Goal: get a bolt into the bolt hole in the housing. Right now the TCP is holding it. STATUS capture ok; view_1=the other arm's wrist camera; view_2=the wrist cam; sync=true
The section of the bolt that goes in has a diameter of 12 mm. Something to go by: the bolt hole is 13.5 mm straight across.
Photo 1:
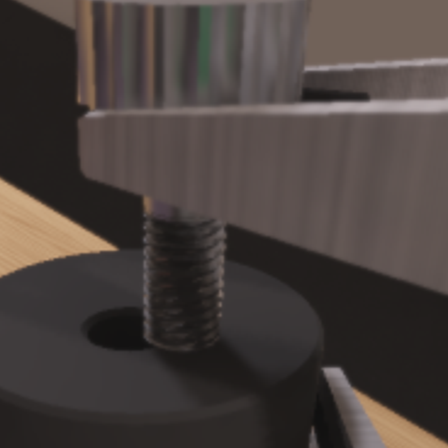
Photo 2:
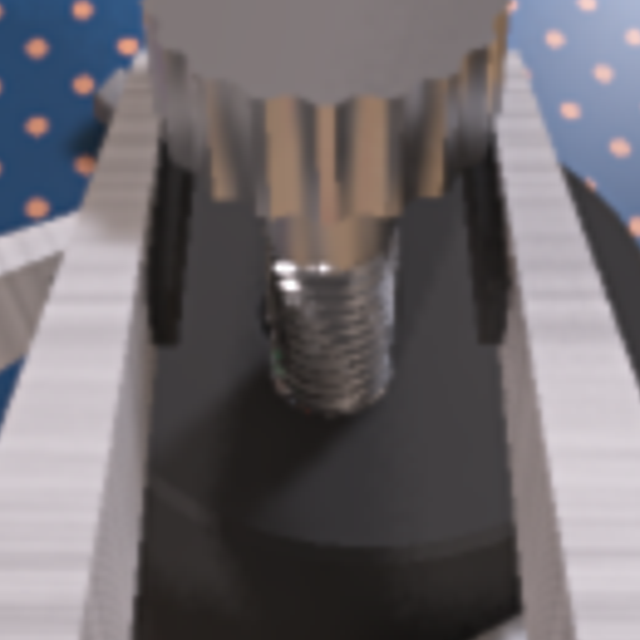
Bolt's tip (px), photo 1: (181, 336)
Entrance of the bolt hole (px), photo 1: (129, 327)
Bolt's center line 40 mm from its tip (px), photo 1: (189, 56)
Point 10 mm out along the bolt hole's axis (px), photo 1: (128, 269)
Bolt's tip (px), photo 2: (331, 371)
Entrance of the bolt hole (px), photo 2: (324, 304)
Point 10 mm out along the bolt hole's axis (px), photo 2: (323, 236)
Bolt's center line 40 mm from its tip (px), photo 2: (327, 54)
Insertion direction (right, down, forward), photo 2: [-0.02, 0.77, 0.64]
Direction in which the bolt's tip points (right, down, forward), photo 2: [-0.01, 0.77, 0.64]
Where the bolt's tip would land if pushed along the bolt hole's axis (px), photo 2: (331, 372)
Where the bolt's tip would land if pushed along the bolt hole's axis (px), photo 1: (181, 337)

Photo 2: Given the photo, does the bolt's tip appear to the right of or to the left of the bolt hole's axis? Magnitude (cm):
Right, 0.07 cm

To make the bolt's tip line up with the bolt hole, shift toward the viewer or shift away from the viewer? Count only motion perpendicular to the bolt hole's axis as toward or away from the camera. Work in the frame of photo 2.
Away

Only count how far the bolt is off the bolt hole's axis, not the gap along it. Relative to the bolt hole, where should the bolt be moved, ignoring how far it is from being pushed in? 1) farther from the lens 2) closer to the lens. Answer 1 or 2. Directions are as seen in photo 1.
1

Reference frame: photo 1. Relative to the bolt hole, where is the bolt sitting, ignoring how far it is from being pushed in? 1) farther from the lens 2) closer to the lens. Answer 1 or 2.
2
